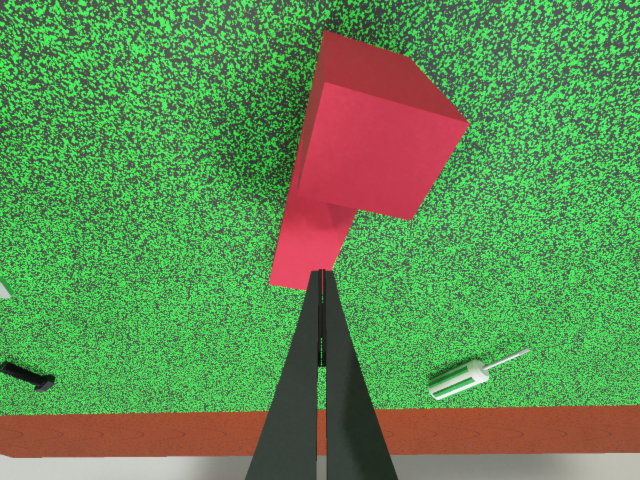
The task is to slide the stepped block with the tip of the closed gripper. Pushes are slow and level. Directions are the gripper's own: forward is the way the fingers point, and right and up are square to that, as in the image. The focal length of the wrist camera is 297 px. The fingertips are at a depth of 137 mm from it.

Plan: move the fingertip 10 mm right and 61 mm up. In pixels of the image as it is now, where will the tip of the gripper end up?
[353, 156]

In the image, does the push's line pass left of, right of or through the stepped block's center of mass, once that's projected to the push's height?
Through it

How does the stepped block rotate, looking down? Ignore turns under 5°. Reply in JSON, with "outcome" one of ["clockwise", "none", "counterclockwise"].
{"outcome": "none"}

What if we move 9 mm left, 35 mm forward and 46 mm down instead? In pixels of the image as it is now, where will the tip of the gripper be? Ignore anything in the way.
[308, 281]

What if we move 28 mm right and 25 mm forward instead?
[376, 241]
